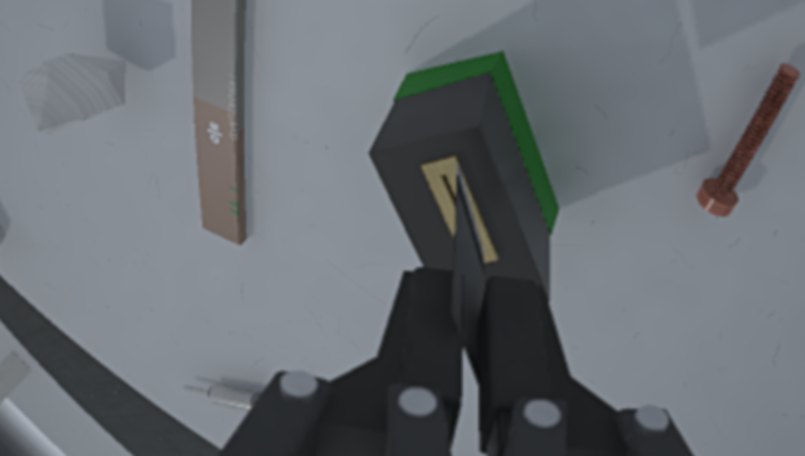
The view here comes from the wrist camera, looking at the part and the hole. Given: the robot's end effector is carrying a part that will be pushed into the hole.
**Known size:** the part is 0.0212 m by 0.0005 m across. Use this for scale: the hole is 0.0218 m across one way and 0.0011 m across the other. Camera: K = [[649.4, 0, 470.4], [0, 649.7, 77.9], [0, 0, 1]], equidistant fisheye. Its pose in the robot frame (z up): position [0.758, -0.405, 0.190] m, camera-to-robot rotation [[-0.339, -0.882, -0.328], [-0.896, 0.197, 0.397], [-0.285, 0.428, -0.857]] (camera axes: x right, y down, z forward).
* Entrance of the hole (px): (460, 215)
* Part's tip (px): (470, 208)
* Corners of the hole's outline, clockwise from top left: (440, 176), (445, 175), (479, 252), (475, 253)
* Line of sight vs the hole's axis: 35°
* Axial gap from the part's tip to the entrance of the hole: 5.0 mm
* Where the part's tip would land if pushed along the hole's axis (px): (473, 195)
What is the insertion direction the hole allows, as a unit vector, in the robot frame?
[0.00, 0.20, -0.98]
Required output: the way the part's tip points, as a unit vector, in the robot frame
[-0.01, 0.31, -0.95]
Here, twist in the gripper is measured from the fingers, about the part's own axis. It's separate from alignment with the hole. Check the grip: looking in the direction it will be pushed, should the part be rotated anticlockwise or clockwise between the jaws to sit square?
It should be rotated clockwise between the jaws.
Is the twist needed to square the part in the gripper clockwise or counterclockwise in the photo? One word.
clockwise
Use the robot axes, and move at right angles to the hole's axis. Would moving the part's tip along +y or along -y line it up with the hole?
+y
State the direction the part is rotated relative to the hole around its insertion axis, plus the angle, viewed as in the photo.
clockwise, 6°
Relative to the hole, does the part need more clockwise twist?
No.
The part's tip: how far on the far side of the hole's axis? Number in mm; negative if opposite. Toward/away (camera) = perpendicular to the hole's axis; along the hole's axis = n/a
-6.0
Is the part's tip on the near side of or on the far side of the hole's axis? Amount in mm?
6.0 mm to the near side
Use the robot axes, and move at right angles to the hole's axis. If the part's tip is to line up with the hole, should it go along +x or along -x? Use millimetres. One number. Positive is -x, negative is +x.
+4.3
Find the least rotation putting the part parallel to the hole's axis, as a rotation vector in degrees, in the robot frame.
[-6, 0, 0]
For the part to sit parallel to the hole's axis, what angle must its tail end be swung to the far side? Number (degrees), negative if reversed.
+3
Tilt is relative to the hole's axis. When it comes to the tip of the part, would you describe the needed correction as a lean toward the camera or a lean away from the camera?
Toward
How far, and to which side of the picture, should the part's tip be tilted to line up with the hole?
5° to the right
